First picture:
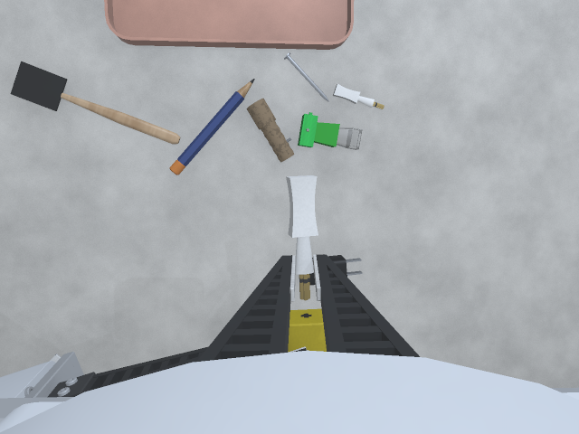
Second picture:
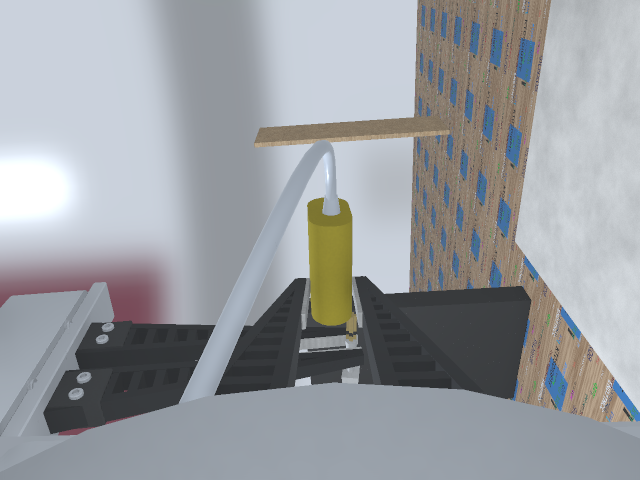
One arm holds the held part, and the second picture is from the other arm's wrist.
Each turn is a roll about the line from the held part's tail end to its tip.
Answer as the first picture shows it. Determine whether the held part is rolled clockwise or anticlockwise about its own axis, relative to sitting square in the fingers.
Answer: anticlockwise
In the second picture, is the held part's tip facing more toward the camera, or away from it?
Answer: toward
